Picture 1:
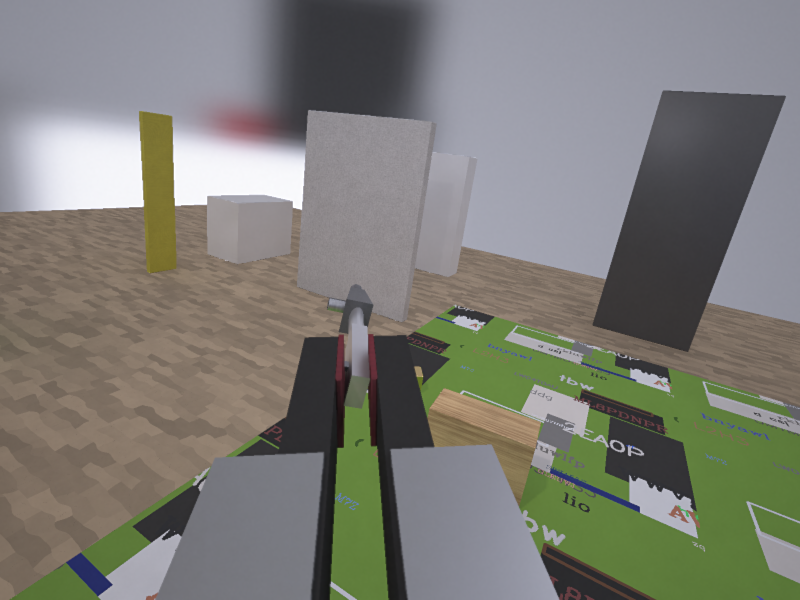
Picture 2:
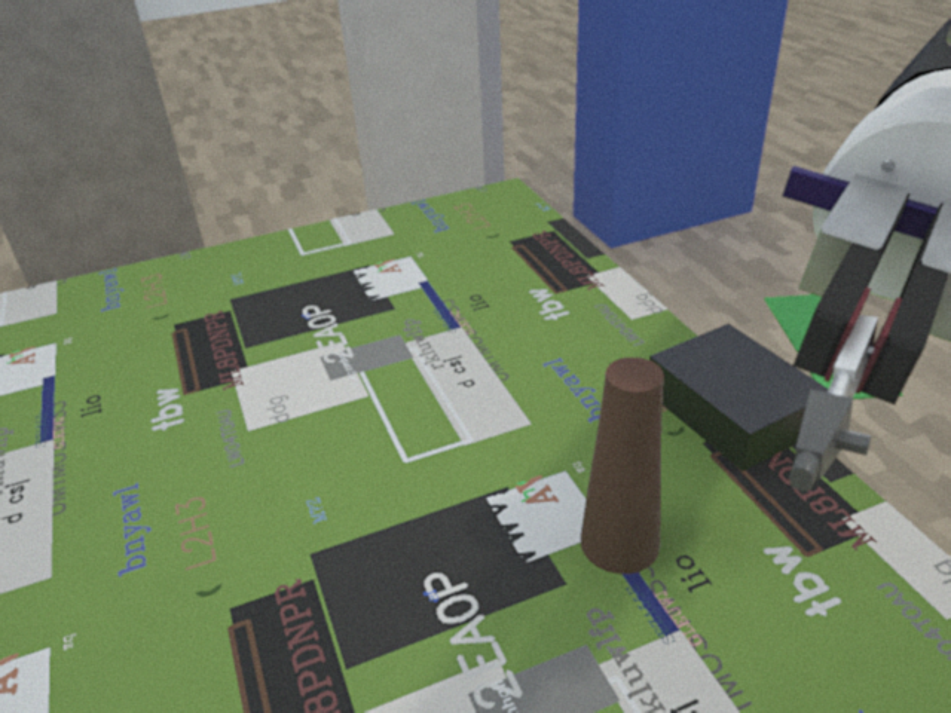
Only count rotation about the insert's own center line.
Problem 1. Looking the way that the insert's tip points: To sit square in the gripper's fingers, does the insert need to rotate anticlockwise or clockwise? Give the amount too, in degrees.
13° anticlockwise
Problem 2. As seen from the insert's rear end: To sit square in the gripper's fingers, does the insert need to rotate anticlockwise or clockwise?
anticlockwise
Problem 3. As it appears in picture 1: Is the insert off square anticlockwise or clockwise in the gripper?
clockwise
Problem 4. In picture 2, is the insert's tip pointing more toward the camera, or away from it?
toward
